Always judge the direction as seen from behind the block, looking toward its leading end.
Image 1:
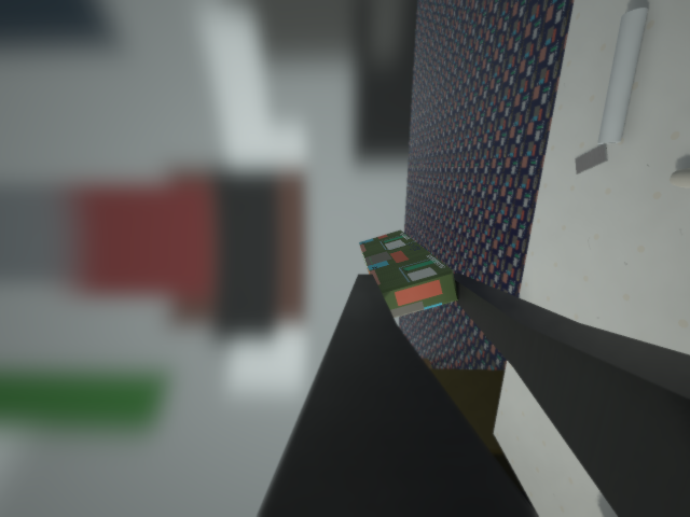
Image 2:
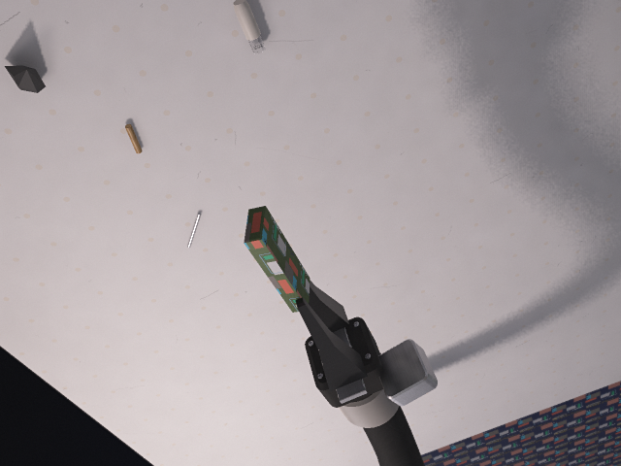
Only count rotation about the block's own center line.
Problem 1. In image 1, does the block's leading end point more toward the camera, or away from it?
Away

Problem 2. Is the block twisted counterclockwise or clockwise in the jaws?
Counterclockwise

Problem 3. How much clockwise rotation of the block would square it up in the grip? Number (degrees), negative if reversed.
17
